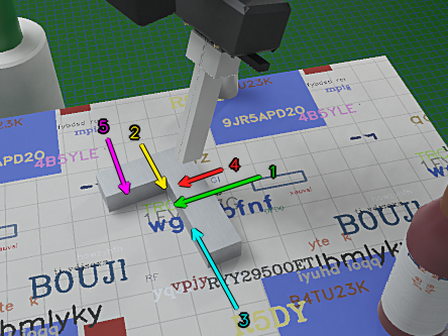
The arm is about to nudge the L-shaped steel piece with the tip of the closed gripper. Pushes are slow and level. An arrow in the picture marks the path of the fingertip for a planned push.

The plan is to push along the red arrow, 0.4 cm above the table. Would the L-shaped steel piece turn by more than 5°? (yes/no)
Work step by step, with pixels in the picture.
The push goes from (221, 169) to (180, 183).
In the picture, it goes mostly left.
The center of mass is at (174, 196). Projected to the push's height, it's at (175, 200).
The push's line passes above the center of mass.
Pushing left, above the center of mass, turns it counterclockwise.
Answer: yes
